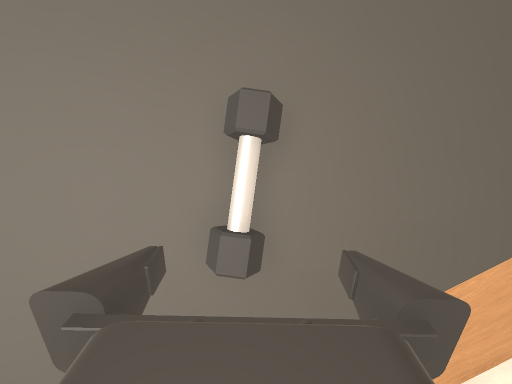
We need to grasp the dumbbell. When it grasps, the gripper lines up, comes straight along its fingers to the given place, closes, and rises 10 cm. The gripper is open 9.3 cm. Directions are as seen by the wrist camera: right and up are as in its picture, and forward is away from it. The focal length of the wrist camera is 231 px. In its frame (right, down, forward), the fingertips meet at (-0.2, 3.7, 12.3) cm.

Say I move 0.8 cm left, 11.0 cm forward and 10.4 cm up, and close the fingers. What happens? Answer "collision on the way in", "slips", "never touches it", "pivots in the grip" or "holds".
slips

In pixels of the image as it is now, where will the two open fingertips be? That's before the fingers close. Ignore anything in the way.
(200, 124) and (292, 126)
